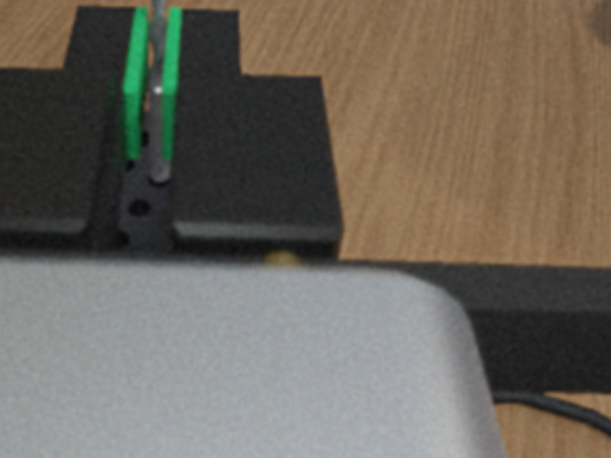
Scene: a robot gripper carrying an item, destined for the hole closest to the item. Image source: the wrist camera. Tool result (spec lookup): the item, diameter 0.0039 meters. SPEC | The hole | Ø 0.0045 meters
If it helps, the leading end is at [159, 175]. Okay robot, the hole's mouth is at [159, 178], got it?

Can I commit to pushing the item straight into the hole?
Yes. It's lined up and straight, so guide it straight in.

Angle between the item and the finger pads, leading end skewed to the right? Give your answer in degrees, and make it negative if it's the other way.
0

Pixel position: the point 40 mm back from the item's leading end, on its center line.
[157, 12]

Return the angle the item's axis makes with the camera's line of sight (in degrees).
42°

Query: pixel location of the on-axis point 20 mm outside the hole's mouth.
[158, 104]

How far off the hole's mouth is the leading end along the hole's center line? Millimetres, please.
1 mm

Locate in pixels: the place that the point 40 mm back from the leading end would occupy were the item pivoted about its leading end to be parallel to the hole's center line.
[157, 11]

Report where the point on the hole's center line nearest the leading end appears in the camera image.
[159, 174]

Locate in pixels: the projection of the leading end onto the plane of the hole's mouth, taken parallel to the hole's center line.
[159, 179]
